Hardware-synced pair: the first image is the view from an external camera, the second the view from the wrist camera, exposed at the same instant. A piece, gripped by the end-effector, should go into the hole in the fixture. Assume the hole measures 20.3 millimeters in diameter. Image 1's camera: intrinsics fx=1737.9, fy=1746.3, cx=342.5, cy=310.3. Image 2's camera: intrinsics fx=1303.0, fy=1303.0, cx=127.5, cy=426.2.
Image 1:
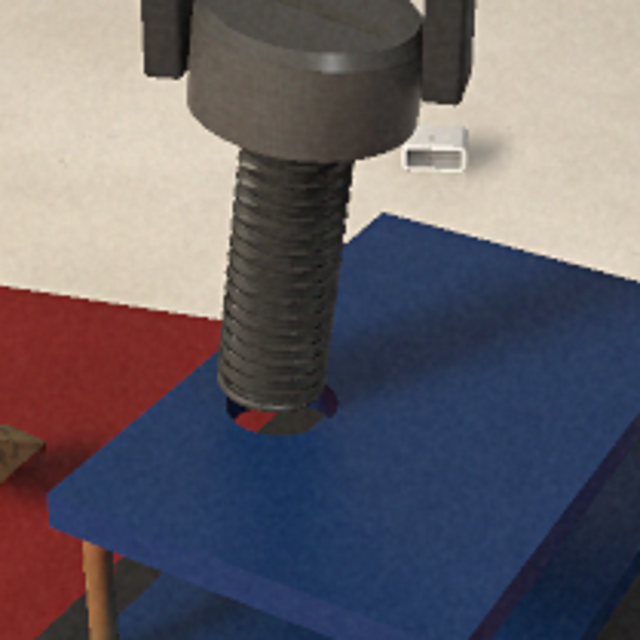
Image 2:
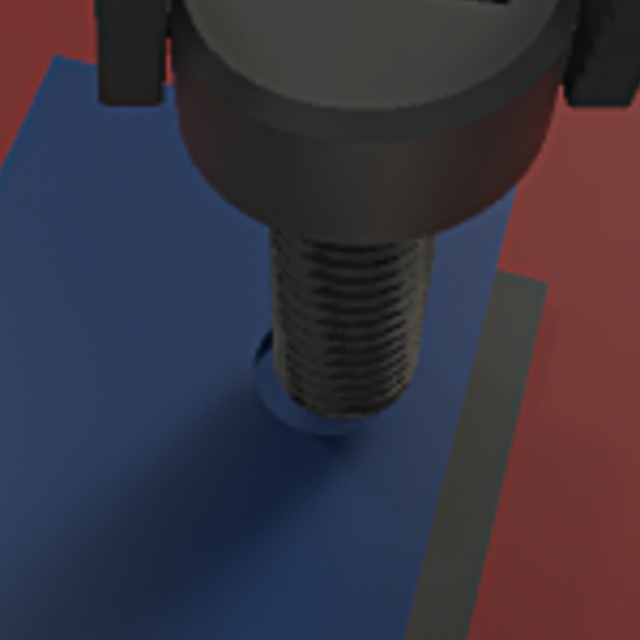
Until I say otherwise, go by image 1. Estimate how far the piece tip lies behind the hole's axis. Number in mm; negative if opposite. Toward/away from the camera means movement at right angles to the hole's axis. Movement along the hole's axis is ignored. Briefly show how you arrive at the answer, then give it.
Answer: Image 1: tip at [270, 382], hole at [282, 403]
Image 2: tip at [344, 361], hole at [324, 371]
Let g be the gap along the axis, d the offset away from image 1's camera, and s the offset to the right in image 1
s ≈ -2.1 mm
In image 1 it looks 3.7 mm out along the axis: 0.83 g + 0.56 d = 3.7
In image 2 it looks 2.0 mm out along the axis: 0.5 g - 0.75 d - 0.44 s = 2.0
Solving: g = 3.7 mm, d = 1.1 mm
Answer: 1.1
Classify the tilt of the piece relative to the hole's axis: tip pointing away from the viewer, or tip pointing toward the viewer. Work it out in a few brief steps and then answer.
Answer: Tip at [270, 382]
50 mm back along its center line: [299, 135]
If it were straight, that would be at [267, 128]
The difference has a component of 5.4 px toward the viewer
At about 2.58 px/mm, that's 5.4 / 2.58 = 2.1 mm
Its upper end leans asin(2.1 / 50) = 2° that way, so its tip points away from the viewer
Answer: Away
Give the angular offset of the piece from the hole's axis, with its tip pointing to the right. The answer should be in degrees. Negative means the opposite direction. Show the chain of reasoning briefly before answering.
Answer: Tip at [270, 382]
50 mm back along its center line: [299, 135]
If it were straight, that would be at [267, 128]
The difference has a component of 31.7 px to the right
At about 6.06 px/mm, that's 31.7 / 6.06 = 5.2 mm
Its upper end leans asin(5.2 / 50) = 6° that way, so its tip points to the left
Answer: -6
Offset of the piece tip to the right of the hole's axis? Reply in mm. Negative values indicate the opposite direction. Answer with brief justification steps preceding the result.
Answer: Tip at [270, 382], hole at [282, 403]
Gap along the axis ≈ 3.8 mm
Pushed straight in, it lands at [270, 400]
Its miss has a component of 11.4 px to the left
Scale that way ≈ 5.53 px/mm
Offset = 11.4 / 5.53 = 2.1 mm
Answer: -2.1
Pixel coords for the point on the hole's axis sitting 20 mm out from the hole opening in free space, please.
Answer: [281, 307]
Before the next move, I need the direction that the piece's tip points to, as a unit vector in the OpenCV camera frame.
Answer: [-0.12, 0.83, 0.54]
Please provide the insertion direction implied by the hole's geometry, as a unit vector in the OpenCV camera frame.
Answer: [-0.01, 0.86, 0.51]
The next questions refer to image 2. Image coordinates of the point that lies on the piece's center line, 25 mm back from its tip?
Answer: [350, 260]
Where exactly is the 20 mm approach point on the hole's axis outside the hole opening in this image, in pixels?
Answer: [344, 296]
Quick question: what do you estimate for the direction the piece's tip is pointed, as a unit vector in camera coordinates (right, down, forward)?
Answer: [0.12, 0.45, 0.88]
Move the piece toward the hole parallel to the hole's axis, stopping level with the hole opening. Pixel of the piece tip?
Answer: [340, 374]
